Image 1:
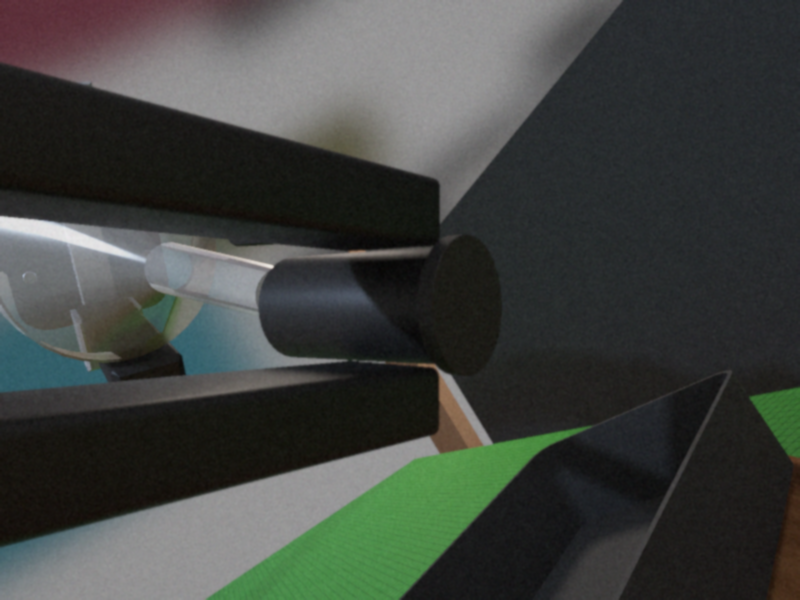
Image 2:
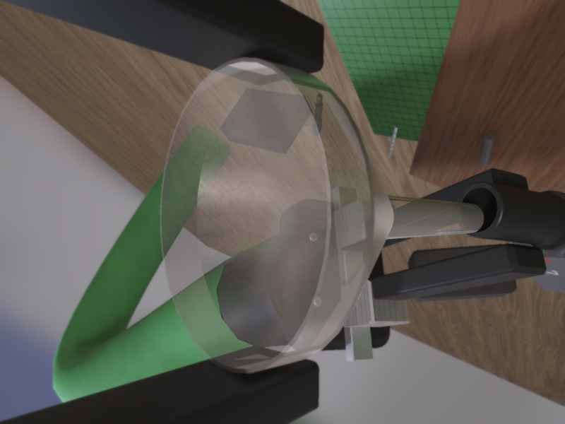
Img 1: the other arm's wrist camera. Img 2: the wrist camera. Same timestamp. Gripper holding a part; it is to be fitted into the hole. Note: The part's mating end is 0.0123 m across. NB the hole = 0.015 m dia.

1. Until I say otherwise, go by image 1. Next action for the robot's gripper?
Swing the part's tail end 9° down in the image and 12° toward the camera, pivoting on its leading end. Move the part 2.5 mm down in the image and 2.5 mm away from the camera. Then slide it straight in.
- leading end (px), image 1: [278, 294]
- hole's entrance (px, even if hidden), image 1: [294, 307]
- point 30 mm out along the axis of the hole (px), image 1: [194, 308]
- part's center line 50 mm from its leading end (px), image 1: [167, 267]
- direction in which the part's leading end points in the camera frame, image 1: [0.68, 0.14, -0.72]
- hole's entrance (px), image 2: [478, 209]
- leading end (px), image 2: [469, 218]
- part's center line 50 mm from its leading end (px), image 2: [371, 216]
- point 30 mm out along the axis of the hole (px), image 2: [407, 198]
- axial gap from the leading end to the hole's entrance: 1.7 mm
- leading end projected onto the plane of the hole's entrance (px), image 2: [473, 218]
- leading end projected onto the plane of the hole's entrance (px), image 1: [285, 294]
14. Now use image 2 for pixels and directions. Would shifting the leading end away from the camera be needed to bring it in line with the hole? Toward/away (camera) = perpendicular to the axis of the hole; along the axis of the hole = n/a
no
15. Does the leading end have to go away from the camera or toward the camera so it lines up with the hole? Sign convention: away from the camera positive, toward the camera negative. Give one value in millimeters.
-1.3
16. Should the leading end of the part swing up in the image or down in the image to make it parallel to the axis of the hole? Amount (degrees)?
down, 3°
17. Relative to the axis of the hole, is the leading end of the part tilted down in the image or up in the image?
up
